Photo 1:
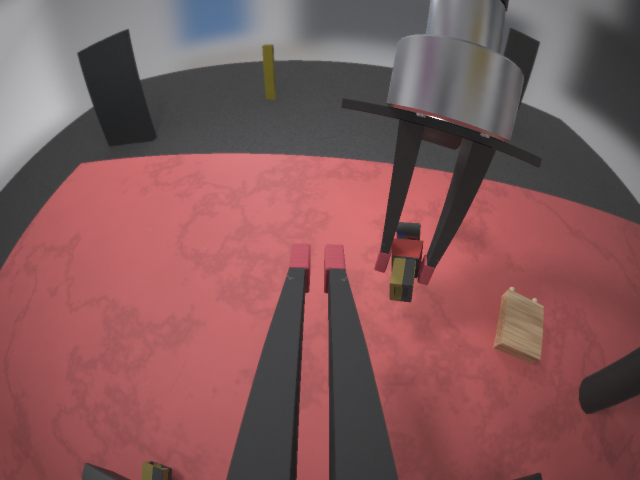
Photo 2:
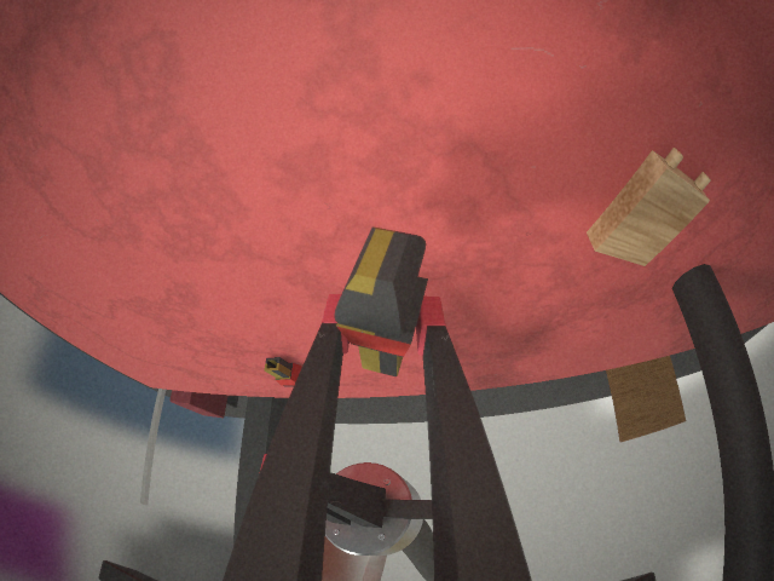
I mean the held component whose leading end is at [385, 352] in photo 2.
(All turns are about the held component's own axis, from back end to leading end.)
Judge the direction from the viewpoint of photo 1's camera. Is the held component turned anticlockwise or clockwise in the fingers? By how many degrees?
Anticlockwise, 14.8 degrees

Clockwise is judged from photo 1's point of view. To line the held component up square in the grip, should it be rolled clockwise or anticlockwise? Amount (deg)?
Clockwise, 14.8 degrees

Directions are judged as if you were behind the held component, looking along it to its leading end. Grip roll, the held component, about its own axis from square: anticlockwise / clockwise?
Clockwise
